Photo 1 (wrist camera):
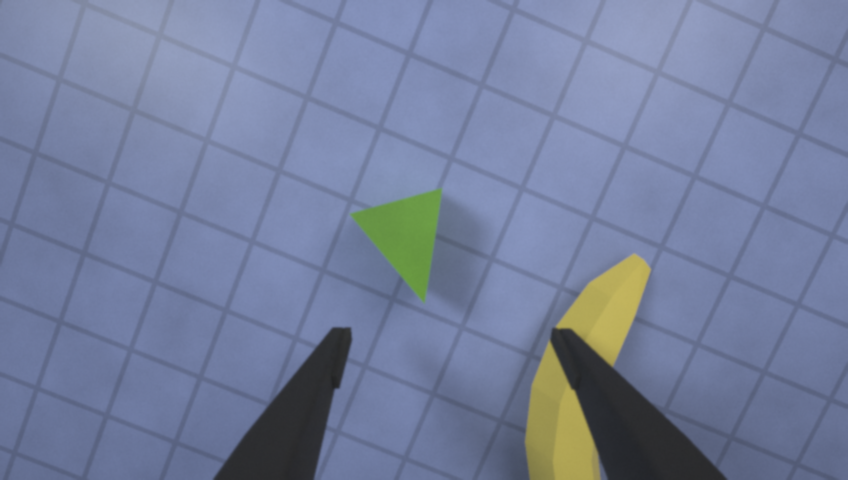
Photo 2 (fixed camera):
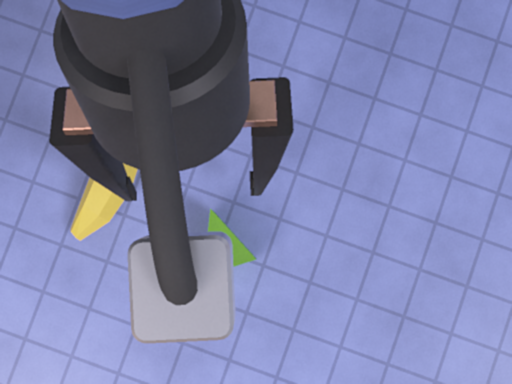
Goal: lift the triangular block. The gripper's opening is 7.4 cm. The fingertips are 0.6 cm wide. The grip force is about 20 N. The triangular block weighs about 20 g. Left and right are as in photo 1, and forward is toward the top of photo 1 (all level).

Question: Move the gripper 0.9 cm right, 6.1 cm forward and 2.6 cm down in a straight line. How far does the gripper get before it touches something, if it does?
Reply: About 3.7 cm
